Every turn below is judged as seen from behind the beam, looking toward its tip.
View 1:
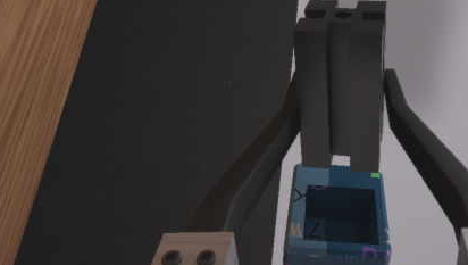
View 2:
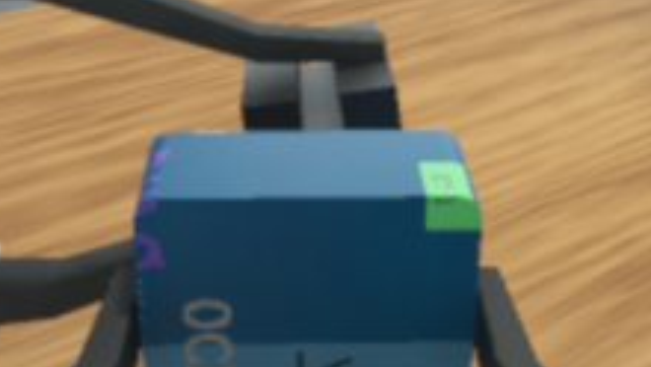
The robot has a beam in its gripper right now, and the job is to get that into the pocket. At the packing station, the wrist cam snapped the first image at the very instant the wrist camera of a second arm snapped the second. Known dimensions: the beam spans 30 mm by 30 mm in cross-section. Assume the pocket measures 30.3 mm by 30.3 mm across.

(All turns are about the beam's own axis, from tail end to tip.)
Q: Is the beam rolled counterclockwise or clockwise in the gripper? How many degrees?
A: 8 deg clockwise

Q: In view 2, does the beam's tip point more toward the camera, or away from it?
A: toward

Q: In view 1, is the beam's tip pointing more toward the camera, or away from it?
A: away

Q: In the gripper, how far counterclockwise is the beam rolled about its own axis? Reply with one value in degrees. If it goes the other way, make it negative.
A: -8
